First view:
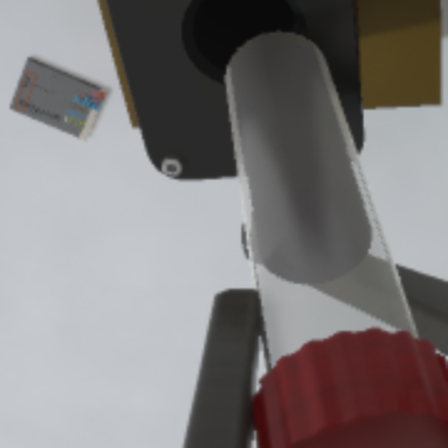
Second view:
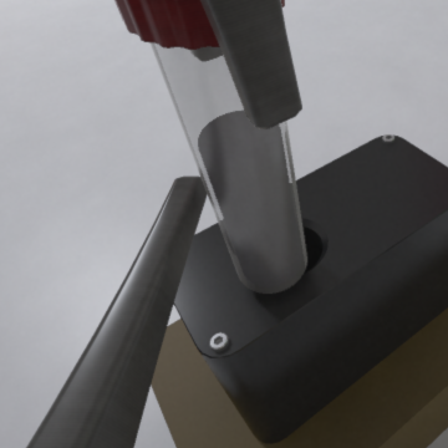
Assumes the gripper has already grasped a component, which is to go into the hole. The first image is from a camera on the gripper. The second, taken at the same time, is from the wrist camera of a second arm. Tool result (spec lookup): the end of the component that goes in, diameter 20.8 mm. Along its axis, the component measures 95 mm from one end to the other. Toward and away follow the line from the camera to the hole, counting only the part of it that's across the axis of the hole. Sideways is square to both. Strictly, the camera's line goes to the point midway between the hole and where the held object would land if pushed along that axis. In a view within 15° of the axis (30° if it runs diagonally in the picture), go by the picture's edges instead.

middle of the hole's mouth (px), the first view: (244, 35)
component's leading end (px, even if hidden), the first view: (276, 74)
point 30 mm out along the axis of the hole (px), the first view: (228, 117)
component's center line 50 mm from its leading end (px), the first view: (313, 232)
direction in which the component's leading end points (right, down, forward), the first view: [-0.16, -0.69, 0.71]
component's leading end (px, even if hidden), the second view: (272, 263)
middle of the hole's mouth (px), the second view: (288, 246)
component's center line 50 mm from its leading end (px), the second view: (242, 144)
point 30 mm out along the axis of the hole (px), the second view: (266, 176)
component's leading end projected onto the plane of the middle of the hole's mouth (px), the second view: (275, 271)
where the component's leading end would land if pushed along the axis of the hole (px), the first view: (277, 65)
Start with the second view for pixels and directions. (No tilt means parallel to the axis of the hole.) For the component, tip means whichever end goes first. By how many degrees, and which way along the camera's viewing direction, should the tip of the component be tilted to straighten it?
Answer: 10° toward the camera
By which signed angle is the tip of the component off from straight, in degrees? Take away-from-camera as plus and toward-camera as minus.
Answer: +10°
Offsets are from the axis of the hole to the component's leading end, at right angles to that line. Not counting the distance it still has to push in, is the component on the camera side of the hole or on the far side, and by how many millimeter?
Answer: On the camera side, 7.7 mm.
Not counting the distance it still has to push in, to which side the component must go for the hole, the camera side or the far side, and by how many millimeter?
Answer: To the far side, 7.7 mm.
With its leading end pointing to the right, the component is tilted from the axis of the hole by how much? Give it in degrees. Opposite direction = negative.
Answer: -3
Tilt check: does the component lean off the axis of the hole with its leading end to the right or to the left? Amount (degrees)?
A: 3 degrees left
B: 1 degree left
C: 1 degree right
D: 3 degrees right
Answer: A
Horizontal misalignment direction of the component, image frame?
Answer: left
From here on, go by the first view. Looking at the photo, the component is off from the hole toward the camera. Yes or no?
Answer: No
